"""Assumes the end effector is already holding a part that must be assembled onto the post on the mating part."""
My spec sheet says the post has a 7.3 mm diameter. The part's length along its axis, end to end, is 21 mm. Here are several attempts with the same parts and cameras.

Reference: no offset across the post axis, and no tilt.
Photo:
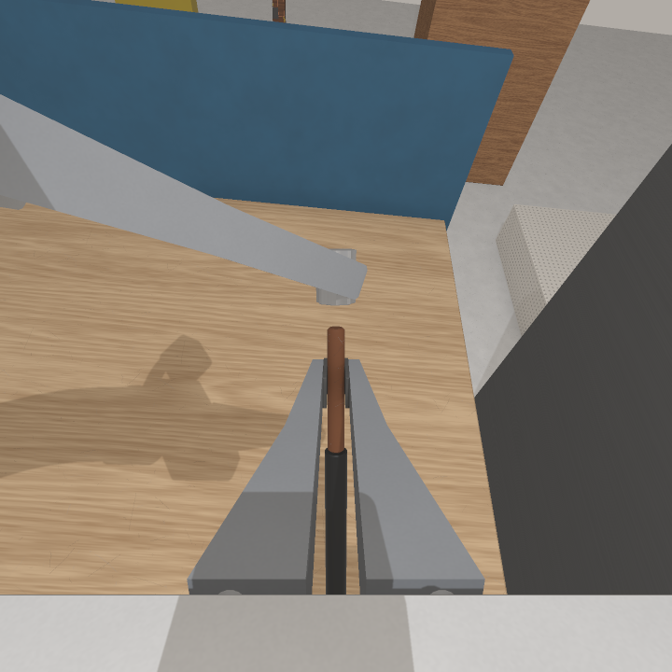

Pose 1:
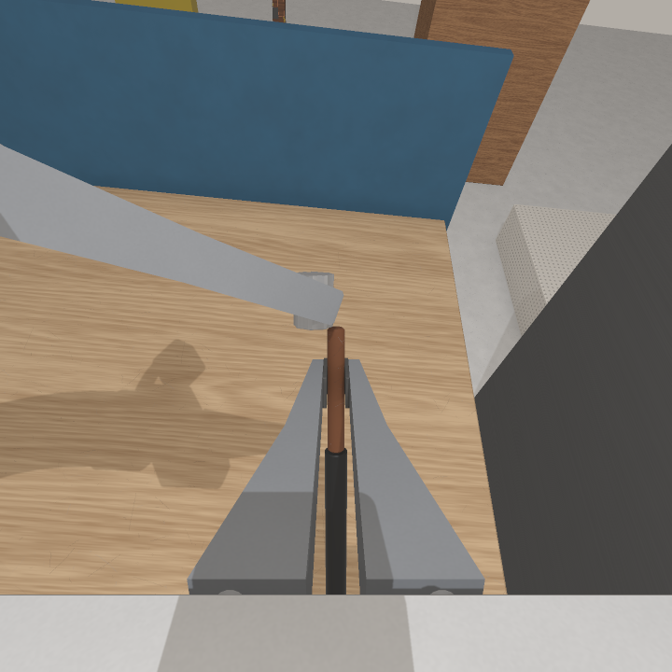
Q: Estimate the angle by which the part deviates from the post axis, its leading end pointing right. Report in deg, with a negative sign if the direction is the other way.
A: -1.3
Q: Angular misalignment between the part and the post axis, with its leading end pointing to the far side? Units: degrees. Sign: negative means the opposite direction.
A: -0.7
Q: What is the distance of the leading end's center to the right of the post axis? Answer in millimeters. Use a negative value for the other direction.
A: -9.3
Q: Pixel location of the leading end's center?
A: x=313, y=325
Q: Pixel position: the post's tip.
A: x=336, y=327
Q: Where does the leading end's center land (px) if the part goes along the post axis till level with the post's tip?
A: x=313, y=329

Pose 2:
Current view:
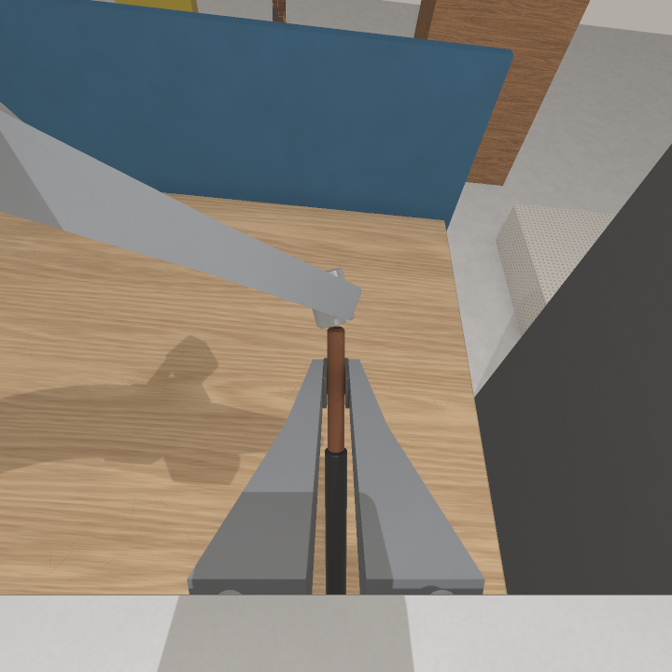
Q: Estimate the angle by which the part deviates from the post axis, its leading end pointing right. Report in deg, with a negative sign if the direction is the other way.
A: +14.9
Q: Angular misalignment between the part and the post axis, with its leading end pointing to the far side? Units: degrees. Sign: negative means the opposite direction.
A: -2.6
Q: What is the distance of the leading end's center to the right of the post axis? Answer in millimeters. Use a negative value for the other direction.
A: 0.0
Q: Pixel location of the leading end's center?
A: x=335, y=322
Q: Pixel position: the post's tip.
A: x=336, y=327
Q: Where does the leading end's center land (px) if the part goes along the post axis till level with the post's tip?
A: x=335, y=327
